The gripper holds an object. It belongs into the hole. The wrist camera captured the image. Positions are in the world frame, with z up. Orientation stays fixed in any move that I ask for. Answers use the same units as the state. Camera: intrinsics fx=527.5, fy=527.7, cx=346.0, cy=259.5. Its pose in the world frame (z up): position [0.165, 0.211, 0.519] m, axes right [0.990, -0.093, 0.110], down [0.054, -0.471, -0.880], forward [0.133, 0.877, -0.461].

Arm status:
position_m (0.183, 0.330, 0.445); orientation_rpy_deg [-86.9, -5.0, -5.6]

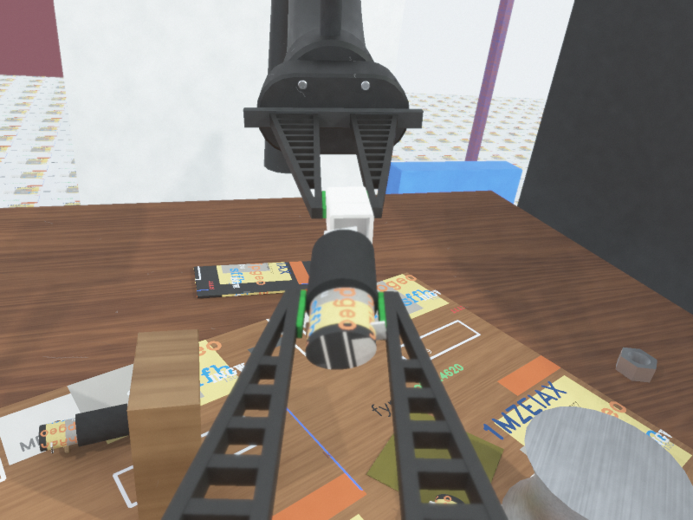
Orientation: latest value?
[-86.9, -5.0, -5.6]
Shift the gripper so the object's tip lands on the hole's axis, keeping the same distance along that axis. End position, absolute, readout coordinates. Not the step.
(0.186, 0.330, 0.445)
